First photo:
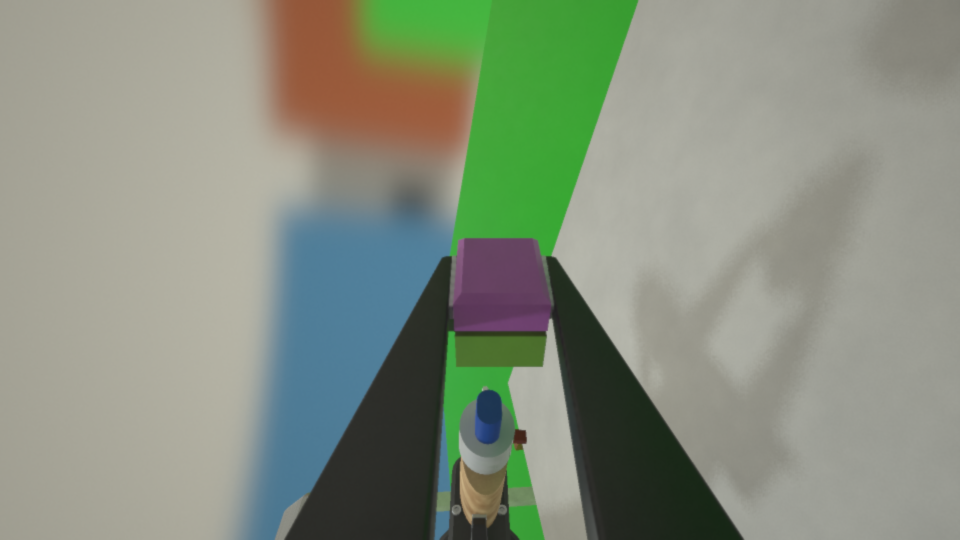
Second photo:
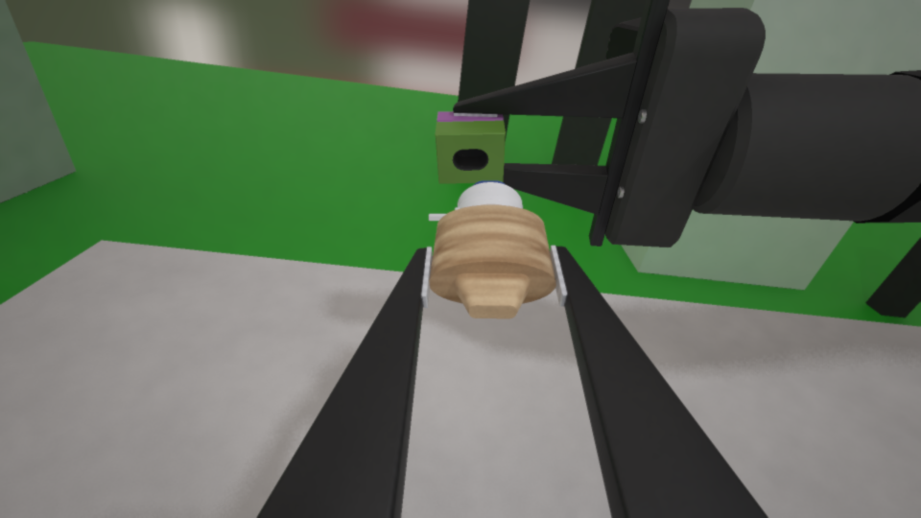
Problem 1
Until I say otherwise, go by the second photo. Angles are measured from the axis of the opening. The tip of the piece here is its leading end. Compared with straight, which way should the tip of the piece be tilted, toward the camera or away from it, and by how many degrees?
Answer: Toward the camera, 3°
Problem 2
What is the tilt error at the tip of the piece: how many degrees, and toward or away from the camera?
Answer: 3° away from the camera
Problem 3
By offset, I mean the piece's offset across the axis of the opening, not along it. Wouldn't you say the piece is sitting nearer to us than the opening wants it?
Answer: Yes
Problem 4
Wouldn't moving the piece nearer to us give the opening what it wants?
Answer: No
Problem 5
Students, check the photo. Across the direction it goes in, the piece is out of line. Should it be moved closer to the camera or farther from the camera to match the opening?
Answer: Farther
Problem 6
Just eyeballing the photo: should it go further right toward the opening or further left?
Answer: It should go further left.
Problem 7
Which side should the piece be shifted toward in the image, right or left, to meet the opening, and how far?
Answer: Left, 6.7 mm
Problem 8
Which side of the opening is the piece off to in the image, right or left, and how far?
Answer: Right, 6.7 mm
